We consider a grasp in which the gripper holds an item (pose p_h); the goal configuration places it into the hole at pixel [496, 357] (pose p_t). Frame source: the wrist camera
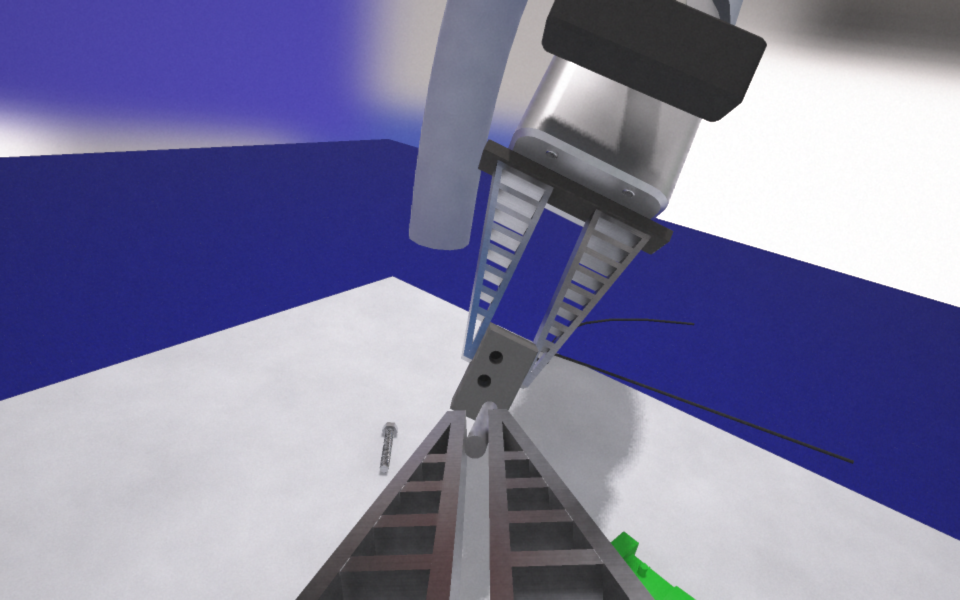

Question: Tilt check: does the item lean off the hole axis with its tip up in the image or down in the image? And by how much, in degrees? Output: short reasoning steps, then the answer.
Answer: Tip at (489, 409)
30 mm back along its center line: (479, 434)
If it were straight, that would be at (489, 450)
The difference has a component of 15.9 px up in the image
At about 4.71 px/mm, that's 15.9 / 4.71 = 3.4 mm
Its back end leans asin(3.4 / 30) = 7° that way, so its tip points down in the image
Answer: 7° down
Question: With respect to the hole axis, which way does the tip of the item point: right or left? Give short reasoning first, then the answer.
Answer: Tip at (489, 409)
30 mm back along its center line: (479, 434)
If it were straight, that would be at (489, 450)
The difference has a component of 9.8 px left
At about 4.83 px/mm, that's 9.8 / 4.83 = 2.0 mm
Its back end leans asin(2.0 / 30) = 4° that way, so its tip points right
Answer: Right
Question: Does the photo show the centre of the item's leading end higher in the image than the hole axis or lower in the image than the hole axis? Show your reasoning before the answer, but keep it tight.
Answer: Tip at (489, 409), hole at (496, 357)
Gap along the axis ≈ 55.6 mm
Pushed straight in, it lands at (489, 366)
Its miss has a component of 8.4 px down in the image
Scale that way ≈ 2.72 px/mm
Offset = 8.4 / 2.72 = 3.1 mm
Answer: Lower
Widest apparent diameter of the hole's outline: 14 px
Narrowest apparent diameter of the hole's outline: 14 px
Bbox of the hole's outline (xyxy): [489, 350, 503, 364]
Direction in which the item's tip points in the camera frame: [0.08, 0.03, 1.00]
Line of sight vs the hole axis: 11°
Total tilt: 8°
